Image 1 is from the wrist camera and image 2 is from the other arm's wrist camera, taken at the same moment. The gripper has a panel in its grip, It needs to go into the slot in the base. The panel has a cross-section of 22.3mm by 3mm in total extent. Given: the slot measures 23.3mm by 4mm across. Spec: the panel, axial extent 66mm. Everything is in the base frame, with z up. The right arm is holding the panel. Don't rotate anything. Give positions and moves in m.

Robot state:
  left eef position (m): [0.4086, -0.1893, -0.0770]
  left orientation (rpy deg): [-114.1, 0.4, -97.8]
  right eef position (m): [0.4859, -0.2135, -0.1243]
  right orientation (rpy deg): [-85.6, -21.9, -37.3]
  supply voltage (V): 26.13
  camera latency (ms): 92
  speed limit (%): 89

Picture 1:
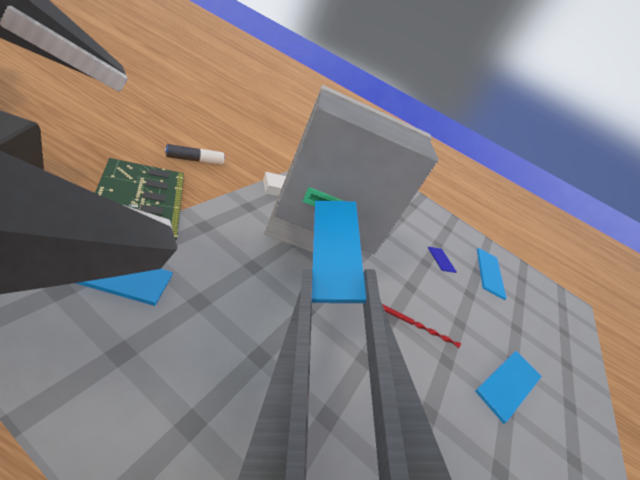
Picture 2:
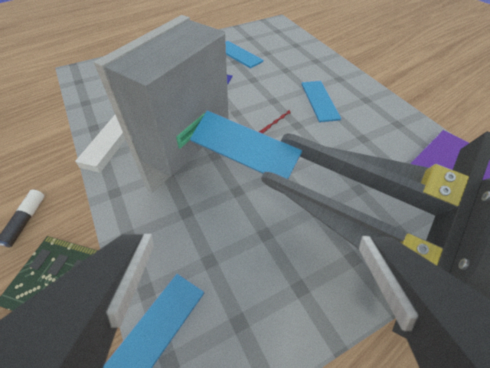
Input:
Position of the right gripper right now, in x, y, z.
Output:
[0.4859, -0.2135, -0.1243]
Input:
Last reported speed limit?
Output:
89%
